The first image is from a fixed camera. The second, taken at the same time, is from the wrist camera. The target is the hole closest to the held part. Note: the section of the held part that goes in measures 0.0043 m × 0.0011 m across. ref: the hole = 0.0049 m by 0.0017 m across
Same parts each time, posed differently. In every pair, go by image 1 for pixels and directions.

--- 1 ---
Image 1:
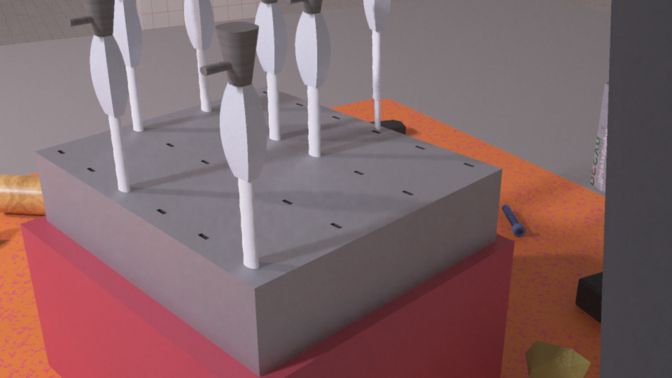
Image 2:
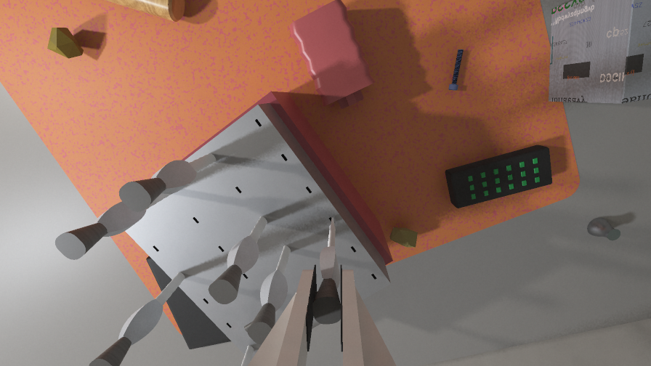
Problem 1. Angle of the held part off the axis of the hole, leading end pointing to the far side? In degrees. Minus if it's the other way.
-1.5

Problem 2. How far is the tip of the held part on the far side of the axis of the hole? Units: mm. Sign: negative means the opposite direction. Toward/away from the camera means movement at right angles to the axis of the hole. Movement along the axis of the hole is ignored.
0.9

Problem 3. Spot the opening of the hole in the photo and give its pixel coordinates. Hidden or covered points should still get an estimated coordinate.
(376, 131)

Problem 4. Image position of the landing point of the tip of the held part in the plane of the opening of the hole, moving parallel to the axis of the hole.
(377, 131)

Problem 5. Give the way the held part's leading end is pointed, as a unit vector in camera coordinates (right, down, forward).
[0.03, 0.91, 0.40]

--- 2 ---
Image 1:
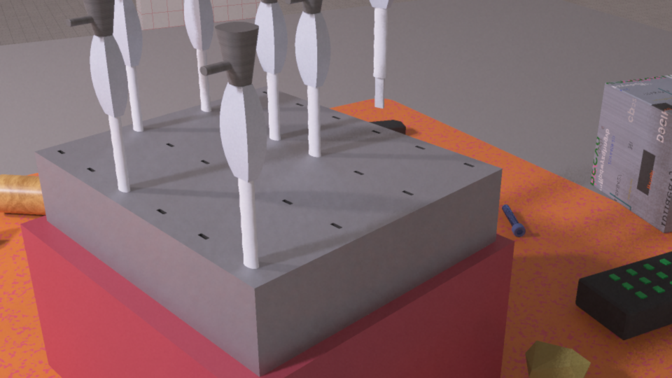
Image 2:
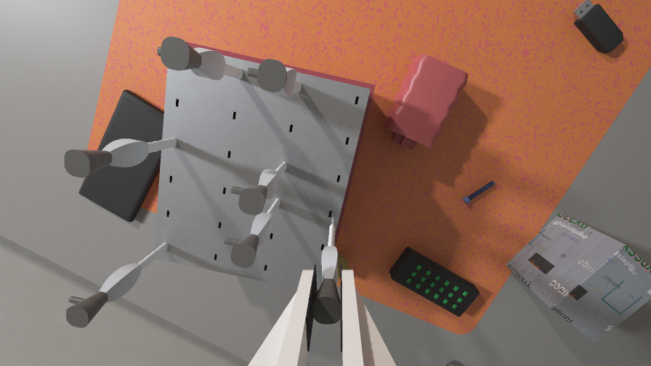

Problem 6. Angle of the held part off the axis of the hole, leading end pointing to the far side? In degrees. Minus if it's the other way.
0.0

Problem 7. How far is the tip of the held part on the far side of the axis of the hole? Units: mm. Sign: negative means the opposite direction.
1.7

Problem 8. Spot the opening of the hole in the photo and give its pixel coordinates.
(376, 131)

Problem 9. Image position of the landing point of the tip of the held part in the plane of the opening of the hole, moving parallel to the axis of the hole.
(379, 130)

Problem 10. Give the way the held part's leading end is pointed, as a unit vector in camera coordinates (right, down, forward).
[0.01, 0.90, 0.43]

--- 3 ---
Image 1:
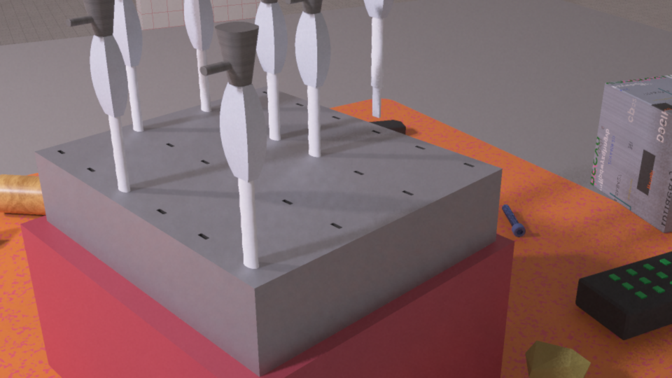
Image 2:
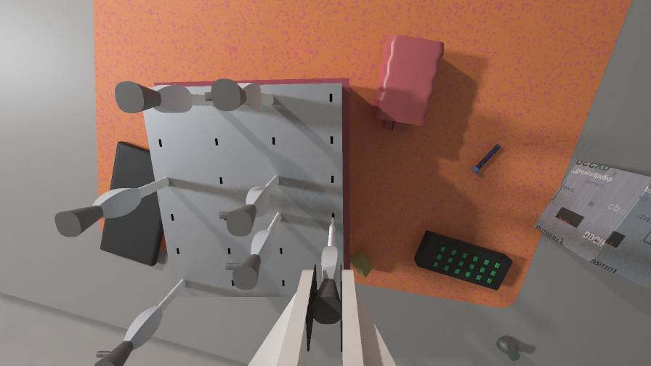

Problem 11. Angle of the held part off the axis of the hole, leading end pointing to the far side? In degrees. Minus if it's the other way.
0.0

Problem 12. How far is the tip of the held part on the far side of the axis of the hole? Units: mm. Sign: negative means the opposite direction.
0.0

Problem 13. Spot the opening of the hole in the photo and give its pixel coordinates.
(376, 131)

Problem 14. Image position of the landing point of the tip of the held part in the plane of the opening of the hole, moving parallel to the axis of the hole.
(376, 131)

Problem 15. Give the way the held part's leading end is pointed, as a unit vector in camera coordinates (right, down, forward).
[0.01, 0.90, 0.43]
